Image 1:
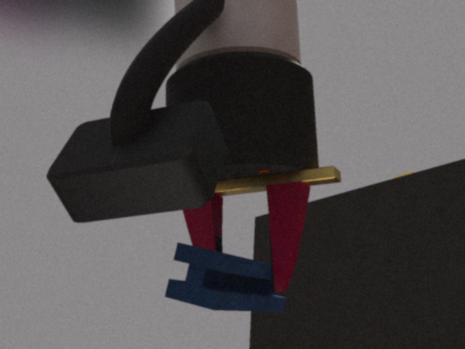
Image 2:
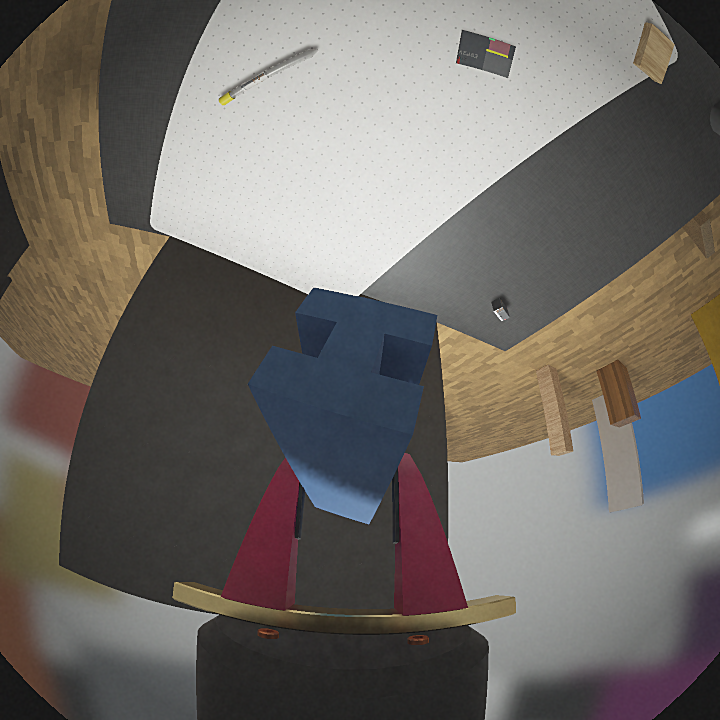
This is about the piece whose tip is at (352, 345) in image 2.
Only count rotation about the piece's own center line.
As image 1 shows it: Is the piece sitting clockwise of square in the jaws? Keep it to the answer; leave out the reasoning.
yes
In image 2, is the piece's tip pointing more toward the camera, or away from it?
toward
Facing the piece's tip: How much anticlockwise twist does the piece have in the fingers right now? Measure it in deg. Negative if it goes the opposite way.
-16
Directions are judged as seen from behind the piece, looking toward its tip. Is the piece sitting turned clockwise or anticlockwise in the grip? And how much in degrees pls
anticlockwise, 16°
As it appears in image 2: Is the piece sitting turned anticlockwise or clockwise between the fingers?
clockwise
